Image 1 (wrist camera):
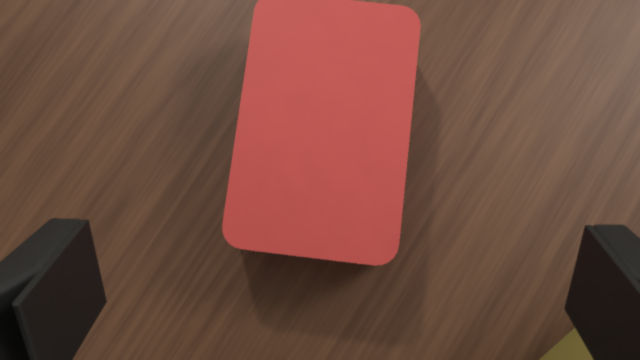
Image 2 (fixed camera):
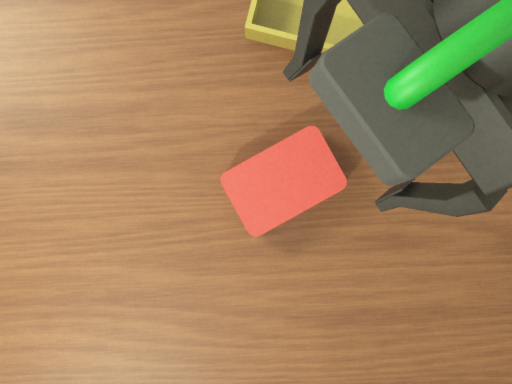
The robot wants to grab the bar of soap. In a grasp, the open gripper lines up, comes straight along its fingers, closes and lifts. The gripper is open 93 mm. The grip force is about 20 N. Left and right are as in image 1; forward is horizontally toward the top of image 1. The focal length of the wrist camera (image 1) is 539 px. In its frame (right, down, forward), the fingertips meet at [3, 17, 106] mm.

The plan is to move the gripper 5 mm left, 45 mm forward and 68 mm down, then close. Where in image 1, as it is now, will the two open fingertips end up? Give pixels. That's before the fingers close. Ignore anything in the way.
[179, 127] and [457, 129]

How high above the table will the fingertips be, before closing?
13 mm

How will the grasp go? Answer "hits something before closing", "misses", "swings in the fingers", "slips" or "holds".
holds
